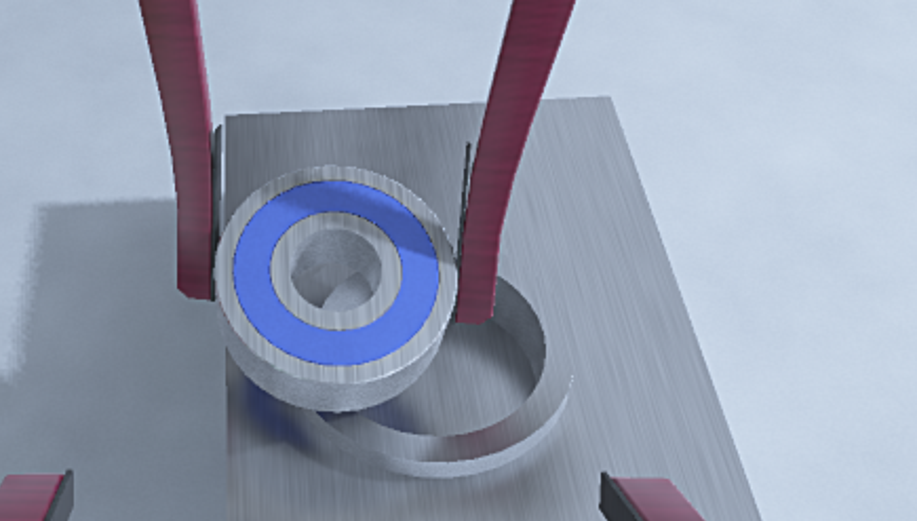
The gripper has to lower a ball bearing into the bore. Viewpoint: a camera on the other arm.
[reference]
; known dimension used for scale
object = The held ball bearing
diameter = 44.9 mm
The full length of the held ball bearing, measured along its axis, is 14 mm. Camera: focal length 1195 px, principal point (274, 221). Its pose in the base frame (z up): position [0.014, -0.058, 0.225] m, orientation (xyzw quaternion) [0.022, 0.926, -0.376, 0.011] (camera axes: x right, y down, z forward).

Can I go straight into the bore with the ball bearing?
No. Tilt the ball bearing's back end 4.3° left and 15.5° farther from the camera, pivoting on its leading end. Shift the ball bearing 19.4 mm right and 0.8 mm closer to the camera. Then slide it straight in.

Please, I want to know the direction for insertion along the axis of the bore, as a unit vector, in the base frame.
[0.00, 0.00, -1.00]

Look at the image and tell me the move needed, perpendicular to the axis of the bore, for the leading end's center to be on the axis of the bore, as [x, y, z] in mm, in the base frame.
[-19.1, 3.3, 0.0]

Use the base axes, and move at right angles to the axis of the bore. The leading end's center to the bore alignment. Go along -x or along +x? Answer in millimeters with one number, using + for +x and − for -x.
-19.1

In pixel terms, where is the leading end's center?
(331, 302)

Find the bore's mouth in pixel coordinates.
(429, 339)

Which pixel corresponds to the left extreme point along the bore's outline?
(314, 333)

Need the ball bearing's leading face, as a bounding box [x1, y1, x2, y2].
[217, 202, 446, 411]

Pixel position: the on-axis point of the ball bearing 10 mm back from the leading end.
(334, 279)

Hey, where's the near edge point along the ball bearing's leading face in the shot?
(321, 411)

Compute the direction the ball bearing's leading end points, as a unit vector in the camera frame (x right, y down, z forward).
[-0.01, 0.47, 0.88]

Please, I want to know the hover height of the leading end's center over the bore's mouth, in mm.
9.1

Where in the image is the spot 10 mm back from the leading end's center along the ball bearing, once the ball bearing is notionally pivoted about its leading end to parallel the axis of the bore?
(331, 267)

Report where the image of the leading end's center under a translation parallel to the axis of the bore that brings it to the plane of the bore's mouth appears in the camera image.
(331, 331)
